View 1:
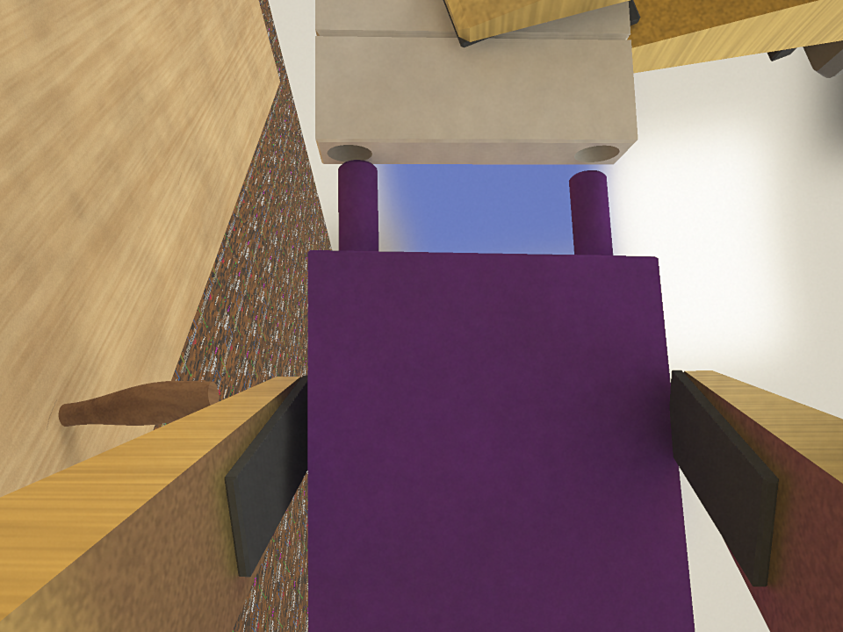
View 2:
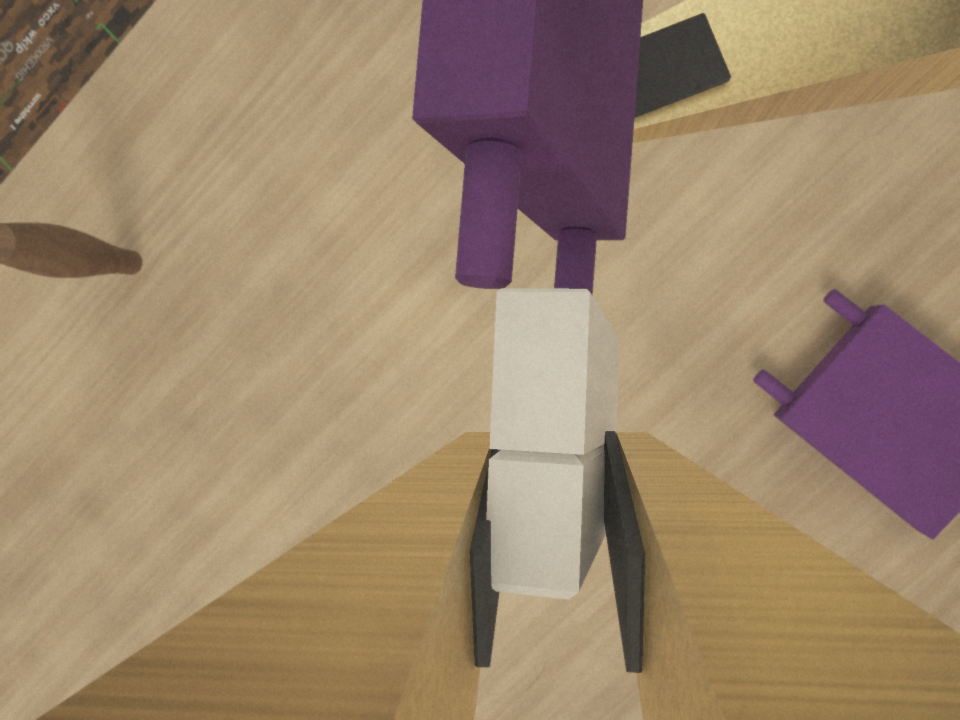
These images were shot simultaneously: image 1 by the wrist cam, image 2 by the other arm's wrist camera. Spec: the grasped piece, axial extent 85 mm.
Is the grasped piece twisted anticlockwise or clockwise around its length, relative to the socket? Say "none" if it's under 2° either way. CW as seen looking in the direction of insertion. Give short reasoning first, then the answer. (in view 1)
Across its tip, its midline runs from (338, 165) to (603, 176)
Matched to the socket, that would run from (338, 172) to (610, 170)
So it's rolled about 7° clockwise
Final answer: Clockwise

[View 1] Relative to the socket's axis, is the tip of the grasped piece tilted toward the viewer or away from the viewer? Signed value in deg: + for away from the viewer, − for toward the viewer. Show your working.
Tip at (476, 171)
50 mm back along its center line: (491, 480)
If it were straight, that would be at (486, 479)
The difference has a component of 1.6 px toward the viewer
At about 0.86 px/mm, that's 1.6 / 0.86 = 1.9 mm
Its tail end leans asin(1.9 / 50) = 2° that way, so its tip points away from the viewer
Final answer: 2

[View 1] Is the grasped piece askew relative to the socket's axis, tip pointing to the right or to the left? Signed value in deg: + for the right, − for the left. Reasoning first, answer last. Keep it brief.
Tip at (476, 171)
50 mm back along its center line: (491, 480)
If it were straight, that would be at (486, 479)
The difference has a component of 4.5 px to the right
At about 6.51 px/mm, that's 4.5 / 6.51 = 0.7 mm
Its tail end leans asin(0.7 / 50) = 1° that way, so its tip points to the left
Final answer: -1

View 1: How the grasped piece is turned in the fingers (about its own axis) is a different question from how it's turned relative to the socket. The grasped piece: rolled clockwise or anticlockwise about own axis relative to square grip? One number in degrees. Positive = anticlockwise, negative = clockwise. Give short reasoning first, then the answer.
Across its tip, its midline runs from (338, 165) to (603, 176)
Square in the fingers, that would run from (342, 180) to (616, 161)
So it's rolled about 16° clockwise
Final answer: -16

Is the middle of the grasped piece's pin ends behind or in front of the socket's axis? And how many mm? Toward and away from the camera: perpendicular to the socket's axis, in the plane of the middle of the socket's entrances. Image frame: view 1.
Behind, 5.1 mm

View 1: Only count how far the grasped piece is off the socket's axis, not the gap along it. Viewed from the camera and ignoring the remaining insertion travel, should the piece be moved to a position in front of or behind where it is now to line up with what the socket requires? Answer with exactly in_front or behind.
in_front
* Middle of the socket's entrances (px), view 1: (474, 154)
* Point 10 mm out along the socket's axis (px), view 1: (476, 215)
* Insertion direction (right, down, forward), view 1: [-0.02, -0.99, 0.13]
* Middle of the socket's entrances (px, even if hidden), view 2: (572, 318)
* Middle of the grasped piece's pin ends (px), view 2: (534, 309)
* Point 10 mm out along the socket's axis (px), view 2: (575, 245)
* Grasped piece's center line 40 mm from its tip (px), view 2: (557, 23)
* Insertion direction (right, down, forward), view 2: [-0.05, 1.00, -0.06]
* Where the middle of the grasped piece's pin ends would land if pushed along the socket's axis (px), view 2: (534, 316)
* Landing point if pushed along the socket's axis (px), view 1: (476, 165)

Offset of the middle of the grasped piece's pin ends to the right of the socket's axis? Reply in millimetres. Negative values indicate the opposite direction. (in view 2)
-5.1

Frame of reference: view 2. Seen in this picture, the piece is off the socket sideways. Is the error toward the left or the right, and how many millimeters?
Toward the left, 5.1 mm

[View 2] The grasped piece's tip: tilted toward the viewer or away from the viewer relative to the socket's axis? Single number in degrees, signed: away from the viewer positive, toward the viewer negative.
1

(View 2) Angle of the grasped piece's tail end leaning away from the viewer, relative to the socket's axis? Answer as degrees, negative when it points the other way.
-1
